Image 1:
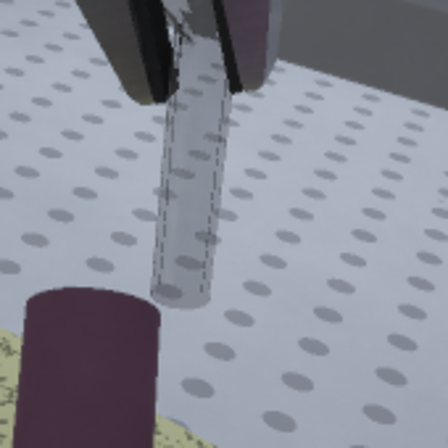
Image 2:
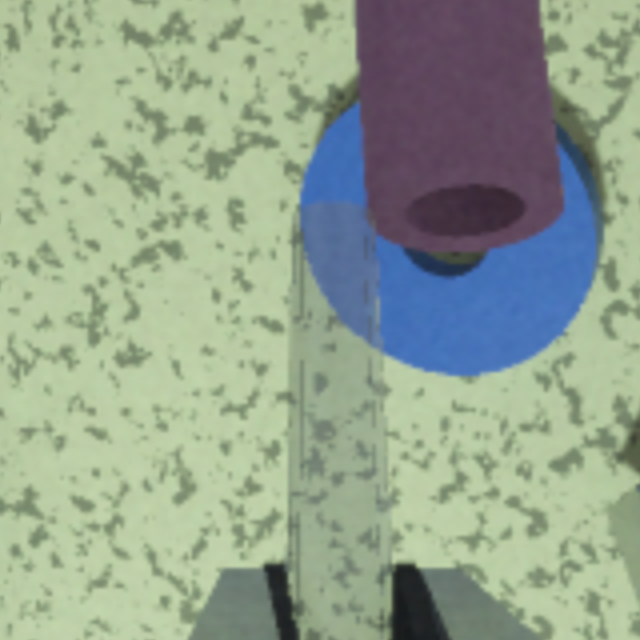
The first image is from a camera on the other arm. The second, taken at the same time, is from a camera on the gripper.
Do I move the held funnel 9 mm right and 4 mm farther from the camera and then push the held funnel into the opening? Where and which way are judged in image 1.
No. That move goes the wrong way. Swing the held funnel's back end 3° left and 4° closer to the camera, pivoting on its tip. Move the held funnel 9 mm left and 4 mm farther from the camera. Then guide it straight in.
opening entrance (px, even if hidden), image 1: (92, 311)
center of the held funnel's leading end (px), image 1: (179, 297)
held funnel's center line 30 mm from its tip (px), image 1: (202, 71)
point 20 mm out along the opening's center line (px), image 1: (104, 153)
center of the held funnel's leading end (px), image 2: (333, 216)
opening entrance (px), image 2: (465, 211)
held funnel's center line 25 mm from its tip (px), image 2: (339, 555)
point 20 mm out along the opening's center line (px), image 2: (489, 467)
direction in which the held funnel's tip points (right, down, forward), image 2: [0.01, -0.89, 0.46]
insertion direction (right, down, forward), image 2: [-0.02, -0.85, 0.53]
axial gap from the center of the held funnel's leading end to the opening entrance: 1 mm
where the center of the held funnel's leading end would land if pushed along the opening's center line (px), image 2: (332, 206)
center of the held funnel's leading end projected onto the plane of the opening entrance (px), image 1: (179, 304)
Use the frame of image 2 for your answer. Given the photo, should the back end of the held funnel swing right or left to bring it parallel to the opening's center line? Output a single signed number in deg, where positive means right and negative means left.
2
